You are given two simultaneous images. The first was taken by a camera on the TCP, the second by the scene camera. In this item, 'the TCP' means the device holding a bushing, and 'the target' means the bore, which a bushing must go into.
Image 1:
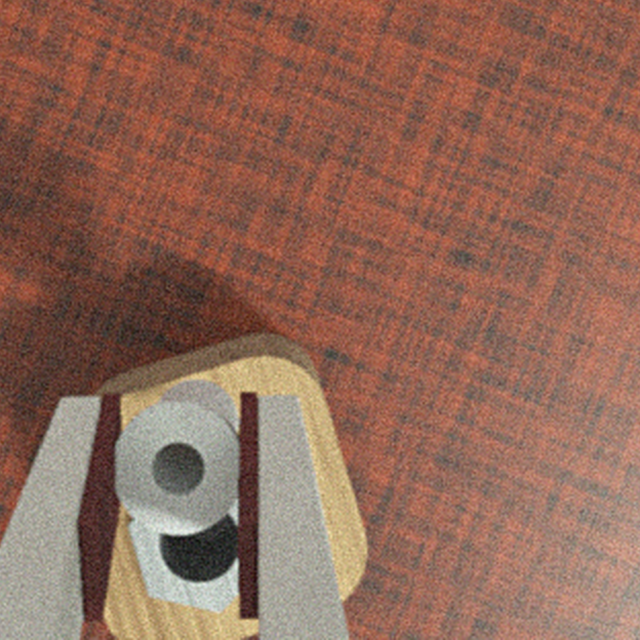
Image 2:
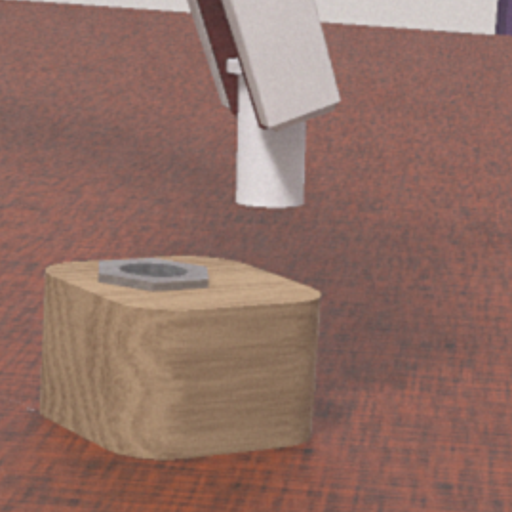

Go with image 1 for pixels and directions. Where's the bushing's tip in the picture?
[196, 421]
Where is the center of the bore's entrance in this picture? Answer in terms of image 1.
[199, 542]
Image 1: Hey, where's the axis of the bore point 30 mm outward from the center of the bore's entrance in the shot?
[190, 608]
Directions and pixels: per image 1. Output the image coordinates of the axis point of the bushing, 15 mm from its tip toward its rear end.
[186, 446]
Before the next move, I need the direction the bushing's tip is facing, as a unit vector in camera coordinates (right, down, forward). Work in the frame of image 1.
[0.01, -0.01, 1.00]
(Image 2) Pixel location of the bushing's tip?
[269, 202]
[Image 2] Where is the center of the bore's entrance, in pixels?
[153, 269]
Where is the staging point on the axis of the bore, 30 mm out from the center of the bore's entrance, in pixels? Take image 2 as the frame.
[161, 109]
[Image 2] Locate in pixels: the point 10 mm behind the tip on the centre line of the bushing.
[271, 149]
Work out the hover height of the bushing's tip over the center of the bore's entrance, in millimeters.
13
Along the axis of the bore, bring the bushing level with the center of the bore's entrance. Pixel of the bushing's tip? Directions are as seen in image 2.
[265, 270]
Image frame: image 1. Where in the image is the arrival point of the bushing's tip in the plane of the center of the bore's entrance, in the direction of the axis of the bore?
[199, 404]
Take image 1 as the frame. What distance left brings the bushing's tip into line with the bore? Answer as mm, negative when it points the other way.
0
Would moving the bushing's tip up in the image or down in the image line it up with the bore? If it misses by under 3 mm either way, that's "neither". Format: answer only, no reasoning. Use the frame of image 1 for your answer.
down
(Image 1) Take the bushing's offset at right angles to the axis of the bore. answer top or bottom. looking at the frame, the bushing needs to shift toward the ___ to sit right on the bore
bottom
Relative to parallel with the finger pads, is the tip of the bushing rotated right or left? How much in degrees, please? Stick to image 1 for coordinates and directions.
3° right
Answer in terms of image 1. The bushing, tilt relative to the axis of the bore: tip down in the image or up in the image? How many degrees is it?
1° up
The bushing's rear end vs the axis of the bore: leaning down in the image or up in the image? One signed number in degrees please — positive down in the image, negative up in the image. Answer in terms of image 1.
1
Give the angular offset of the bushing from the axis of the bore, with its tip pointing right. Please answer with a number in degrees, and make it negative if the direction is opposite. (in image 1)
3
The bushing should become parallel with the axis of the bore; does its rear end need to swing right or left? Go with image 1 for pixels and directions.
right
